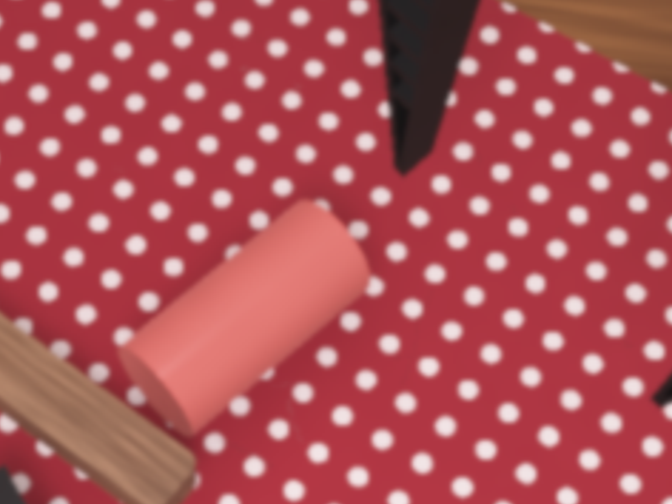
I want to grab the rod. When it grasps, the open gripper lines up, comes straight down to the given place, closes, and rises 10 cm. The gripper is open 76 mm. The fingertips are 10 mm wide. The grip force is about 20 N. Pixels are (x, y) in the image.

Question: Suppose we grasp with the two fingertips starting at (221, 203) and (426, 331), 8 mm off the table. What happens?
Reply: It's held firmly, and lifts cleanly.
